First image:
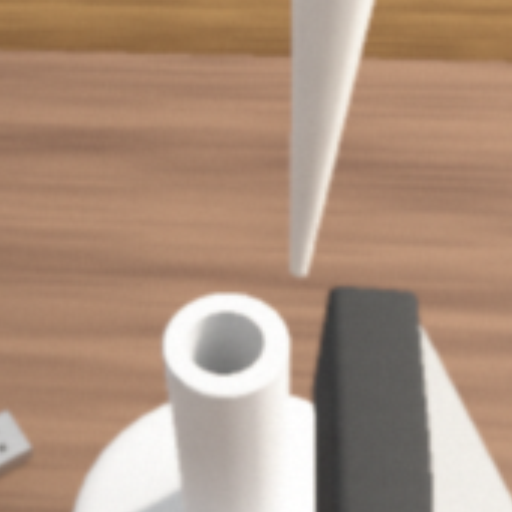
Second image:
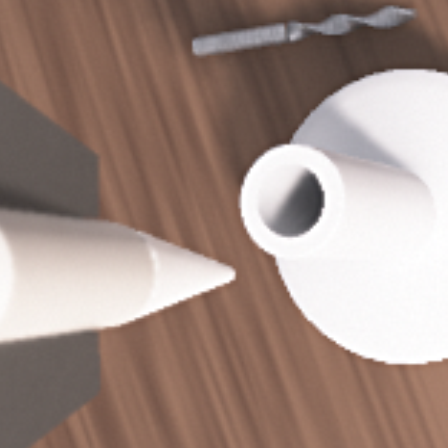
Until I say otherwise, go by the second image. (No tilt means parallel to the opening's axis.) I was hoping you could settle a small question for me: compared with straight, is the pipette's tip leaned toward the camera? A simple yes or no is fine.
No

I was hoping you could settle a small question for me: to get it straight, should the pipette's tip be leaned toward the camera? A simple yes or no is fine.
Yes

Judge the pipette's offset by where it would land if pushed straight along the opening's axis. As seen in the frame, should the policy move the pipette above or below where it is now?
Above

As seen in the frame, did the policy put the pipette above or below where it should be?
Below

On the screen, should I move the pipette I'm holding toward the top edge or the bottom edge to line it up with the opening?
top

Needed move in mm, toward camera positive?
-1 mm

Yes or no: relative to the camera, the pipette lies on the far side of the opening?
No

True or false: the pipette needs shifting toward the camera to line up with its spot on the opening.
False
